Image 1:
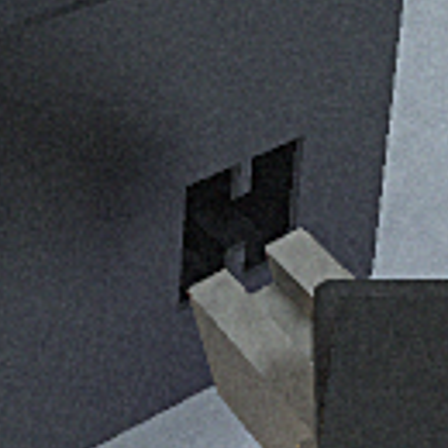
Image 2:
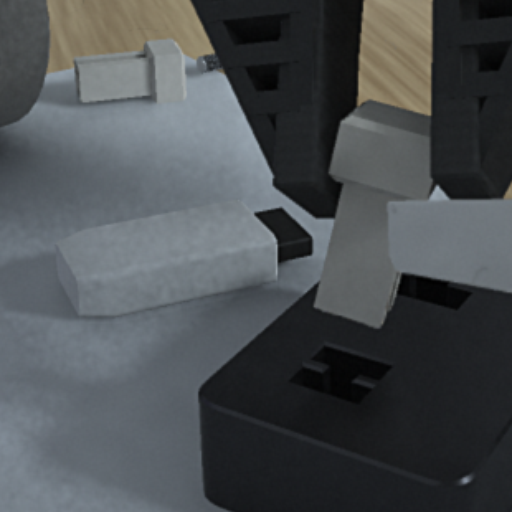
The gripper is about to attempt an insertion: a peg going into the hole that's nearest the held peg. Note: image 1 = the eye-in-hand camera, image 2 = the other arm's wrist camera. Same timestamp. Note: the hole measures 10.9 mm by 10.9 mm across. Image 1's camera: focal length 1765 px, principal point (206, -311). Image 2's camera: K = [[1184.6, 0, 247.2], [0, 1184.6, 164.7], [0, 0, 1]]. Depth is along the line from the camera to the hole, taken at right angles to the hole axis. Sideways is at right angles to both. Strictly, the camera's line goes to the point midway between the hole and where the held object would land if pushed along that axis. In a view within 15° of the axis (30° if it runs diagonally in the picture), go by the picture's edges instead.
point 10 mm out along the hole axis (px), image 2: (340, 309)

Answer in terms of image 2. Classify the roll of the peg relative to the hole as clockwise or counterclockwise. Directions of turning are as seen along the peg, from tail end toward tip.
counterclockwise

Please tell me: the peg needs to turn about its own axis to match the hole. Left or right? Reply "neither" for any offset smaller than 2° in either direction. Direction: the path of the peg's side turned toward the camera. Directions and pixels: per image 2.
left
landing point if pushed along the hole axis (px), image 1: (192, 250)
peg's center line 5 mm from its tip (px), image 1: (290, 344)

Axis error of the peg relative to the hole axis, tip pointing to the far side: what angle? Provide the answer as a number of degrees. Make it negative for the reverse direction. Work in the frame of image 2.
-6
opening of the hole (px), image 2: (340, 371)

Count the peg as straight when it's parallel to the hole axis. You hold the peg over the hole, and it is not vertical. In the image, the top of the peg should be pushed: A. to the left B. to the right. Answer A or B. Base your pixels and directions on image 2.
A

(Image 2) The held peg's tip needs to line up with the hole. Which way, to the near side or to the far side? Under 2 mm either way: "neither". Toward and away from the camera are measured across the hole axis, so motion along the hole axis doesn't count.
near side
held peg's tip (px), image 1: (257, 308)
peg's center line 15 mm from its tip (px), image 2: (378, 210)
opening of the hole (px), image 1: (241, 223)
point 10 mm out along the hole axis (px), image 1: (327, 295)
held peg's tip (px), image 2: (353, 307)
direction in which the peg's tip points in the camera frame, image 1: [-0.45, -0.21, 0.87]
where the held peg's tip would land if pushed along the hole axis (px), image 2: (353, 354)
